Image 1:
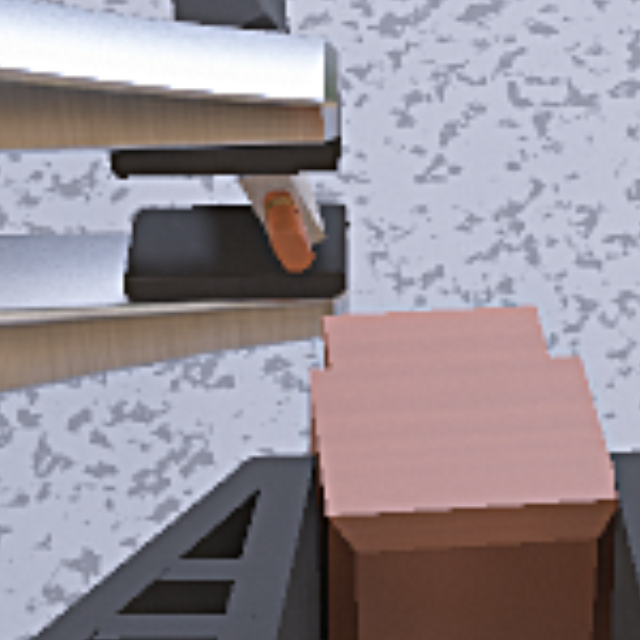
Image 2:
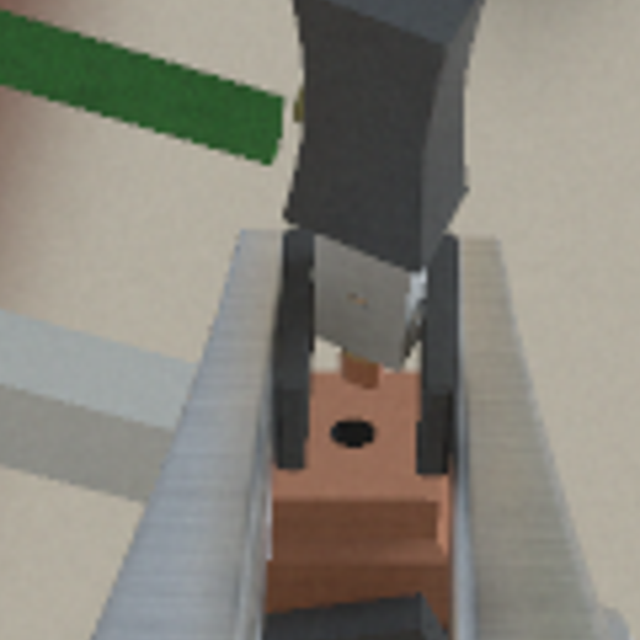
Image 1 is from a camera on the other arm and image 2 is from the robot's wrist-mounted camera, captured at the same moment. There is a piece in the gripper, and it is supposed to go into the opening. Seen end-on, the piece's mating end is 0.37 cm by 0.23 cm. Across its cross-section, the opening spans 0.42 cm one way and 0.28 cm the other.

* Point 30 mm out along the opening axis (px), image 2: (362, 218)

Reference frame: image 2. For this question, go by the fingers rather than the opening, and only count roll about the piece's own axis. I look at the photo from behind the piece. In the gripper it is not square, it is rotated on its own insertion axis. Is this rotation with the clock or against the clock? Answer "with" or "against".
with

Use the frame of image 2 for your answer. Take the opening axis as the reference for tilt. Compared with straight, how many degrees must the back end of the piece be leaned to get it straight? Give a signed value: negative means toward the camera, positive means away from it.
+4°

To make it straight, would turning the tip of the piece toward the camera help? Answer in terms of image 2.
Yes
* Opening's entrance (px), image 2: (353, 433)
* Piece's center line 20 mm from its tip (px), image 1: (256, 111)
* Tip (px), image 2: (361, 374)
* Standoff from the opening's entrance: 19.6 mm
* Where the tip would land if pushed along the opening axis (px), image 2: (355, 506)
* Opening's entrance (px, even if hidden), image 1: (428, 407)

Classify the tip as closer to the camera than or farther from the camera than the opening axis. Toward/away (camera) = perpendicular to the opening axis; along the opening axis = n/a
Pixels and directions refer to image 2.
Closer

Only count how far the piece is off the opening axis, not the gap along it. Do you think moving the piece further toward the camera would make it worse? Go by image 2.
Yes

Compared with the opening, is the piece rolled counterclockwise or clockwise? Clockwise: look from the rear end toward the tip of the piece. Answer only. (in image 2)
Clockwise
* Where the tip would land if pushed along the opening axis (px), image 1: (313, 411)
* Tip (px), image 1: (293, 251)
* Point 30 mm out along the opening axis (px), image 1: (383, 175)

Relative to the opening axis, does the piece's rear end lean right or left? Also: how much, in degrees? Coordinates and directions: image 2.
1 degree right
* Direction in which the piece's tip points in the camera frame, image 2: [-0.05, 0.59, 0.80]
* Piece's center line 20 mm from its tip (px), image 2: (373, 230)

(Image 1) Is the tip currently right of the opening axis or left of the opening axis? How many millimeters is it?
7.3 mm left

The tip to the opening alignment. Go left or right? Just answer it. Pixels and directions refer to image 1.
Right
